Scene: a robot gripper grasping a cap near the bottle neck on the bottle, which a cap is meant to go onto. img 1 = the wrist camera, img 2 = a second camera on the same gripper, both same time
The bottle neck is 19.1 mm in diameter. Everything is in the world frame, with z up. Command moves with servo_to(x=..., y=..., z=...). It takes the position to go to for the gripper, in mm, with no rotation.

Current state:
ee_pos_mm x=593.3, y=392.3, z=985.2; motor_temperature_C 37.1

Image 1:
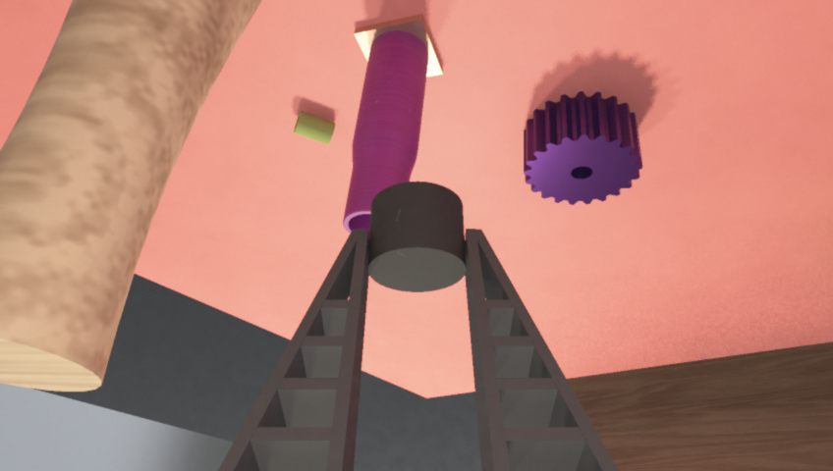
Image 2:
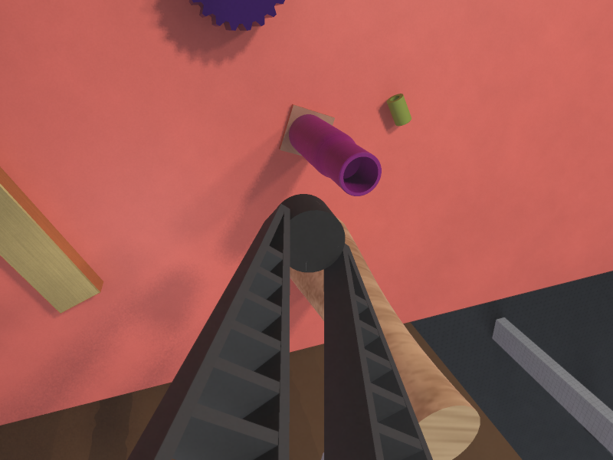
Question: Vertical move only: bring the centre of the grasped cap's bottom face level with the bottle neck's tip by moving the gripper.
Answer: servo_to(x=593.3, y=392.3, z=975.3)
